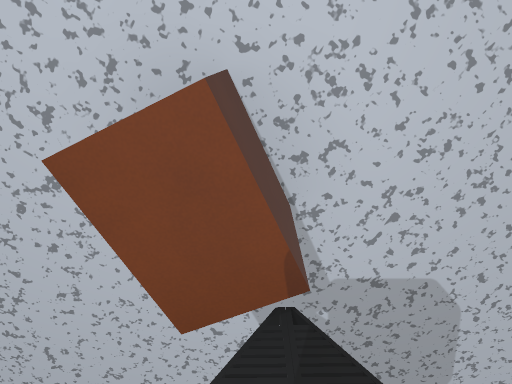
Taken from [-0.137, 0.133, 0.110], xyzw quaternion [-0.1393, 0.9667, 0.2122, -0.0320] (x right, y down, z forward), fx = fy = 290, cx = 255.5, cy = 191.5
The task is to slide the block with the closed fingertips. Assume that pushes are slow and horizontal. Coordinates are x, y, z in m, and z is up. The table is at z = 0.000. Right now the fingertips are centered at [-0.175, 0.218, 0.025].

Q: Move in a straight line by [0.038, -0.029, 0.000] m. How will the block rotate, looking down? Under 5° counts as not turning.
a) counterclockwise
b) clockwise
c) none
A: b
